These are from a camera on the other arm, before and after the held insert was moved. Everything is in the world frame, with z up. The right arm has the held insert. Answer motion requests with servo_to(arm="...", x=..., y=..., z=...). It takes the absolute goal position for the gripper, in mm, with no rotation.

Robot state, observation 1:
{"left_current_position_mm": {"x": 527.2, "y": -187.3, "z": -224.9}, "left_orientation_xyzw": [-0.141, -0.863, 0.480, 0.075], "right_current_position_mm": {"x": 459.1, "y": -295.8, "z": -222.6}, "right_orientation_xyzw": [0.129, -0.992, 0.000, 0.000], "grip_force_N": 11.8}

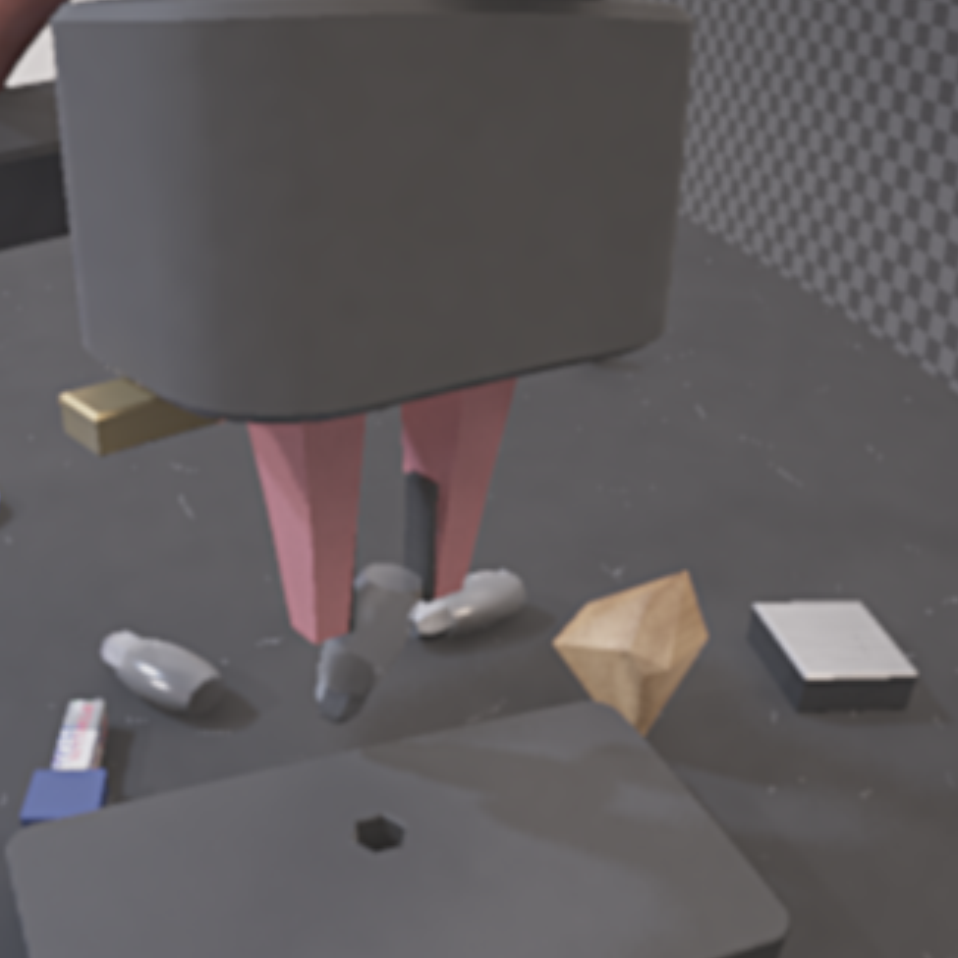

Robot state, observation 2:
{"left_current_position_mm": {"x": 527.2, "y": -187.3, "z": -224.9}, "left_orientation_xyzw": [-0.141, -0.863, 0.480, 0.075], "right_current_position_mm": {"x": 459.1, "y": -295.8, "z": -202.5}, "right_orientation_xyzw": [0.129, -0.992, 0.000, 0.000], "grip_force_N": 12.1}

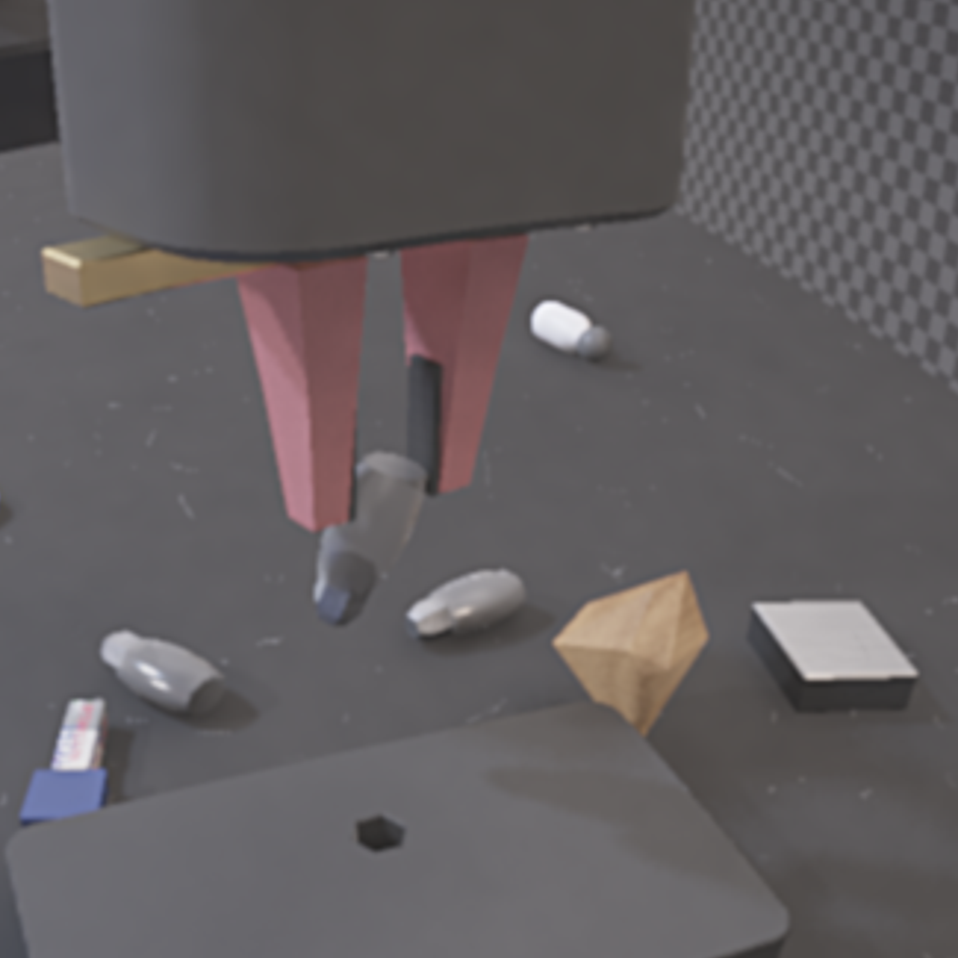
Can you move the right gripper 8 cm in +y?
servo_to(arm="right", x=459.1, y=-215.8, z=-202.5)

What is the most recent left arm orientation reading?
[-0.141, -0.863, 0.480, 0.075]

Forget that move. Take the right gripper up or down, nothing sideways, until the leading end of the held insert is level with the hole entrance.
servo_to(arm="right", x=459.1, y=-295.8, z=-228.9)
